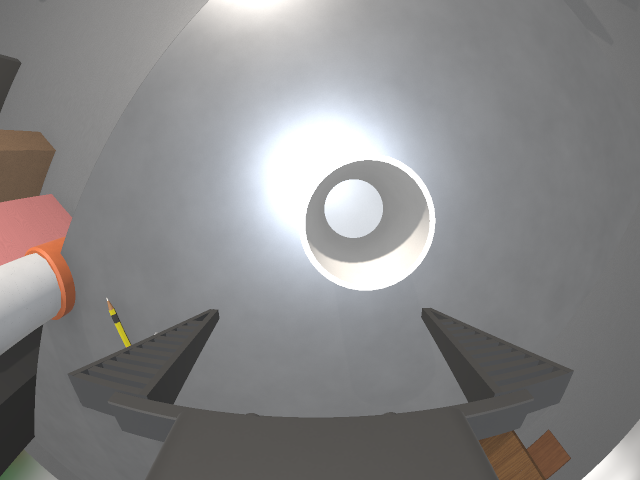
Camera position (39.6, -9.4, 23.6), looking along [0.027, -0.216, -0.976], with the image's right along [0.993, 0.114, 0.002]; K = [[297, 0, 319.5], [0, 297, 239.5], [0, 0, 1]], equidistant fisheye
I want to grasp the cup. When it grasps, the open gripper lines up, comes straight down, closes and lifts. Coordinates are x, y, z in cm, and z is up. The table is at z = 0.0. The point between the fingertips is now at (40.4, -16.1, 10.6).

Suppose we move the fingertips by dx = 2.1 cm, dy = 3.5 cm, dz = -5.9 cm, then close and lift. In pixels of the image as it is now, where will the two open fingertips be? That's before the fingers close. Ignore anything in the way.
(278, 229) and (432, 229)

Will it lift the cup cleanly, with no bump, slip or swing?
Yes.
